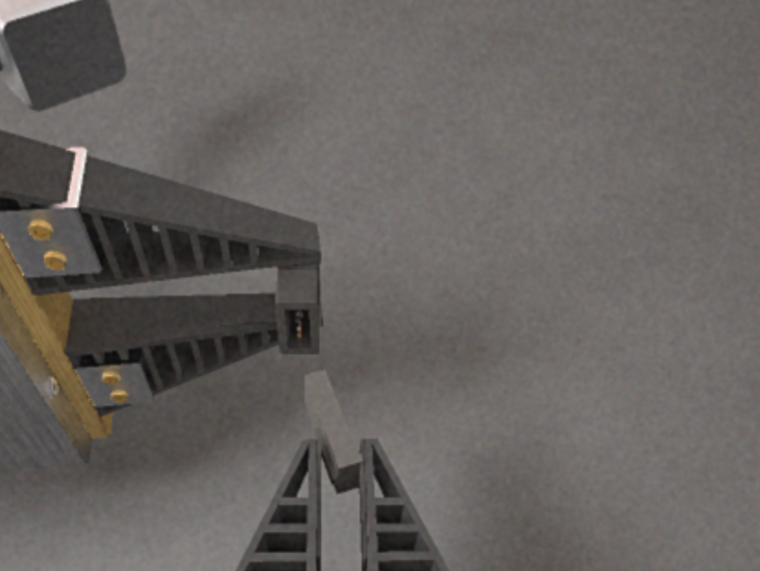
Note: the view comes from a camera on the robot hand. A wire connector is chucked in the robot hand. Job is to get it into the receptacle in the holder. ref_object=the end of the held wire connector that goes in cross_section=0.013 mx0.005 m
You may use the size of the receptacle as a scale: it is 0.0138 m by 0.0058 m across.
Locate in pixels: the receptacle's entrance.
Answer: (298, 329)
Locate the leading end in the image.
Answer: (314, 386)
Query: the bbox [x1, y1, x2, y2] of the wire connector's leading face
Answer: [303, 368, 324, 403]
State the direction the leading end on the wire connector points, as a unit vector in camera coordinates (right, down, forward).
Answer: [-0.33, -0.84, 0.42]
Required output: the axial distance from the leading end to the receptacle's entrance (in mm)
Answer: 12.9 mm
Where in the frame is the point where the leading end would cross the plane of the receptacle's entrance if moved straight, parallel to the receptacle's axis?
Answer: (315, 345)
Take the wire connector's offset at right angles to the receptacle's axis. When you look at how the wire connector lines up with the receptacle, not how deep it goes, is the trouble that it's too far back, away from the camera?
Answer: Yes
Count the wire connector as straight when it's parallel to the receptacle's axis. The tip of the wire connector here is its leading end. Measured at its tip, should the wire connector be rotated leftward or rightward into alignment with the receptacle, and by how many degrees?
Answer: Rightward, 19°
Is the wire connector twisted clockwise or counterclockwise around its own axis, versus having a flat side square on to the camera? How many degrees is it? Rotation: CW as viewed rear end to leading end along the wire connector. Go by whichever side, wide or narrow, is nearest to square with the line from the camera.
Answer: clockwise, 11°
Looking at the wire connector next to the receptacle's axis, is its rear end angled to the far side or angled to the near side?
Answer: far side
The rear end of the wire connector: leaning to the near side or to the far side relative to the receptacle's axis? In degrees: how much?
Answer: far side, 5°
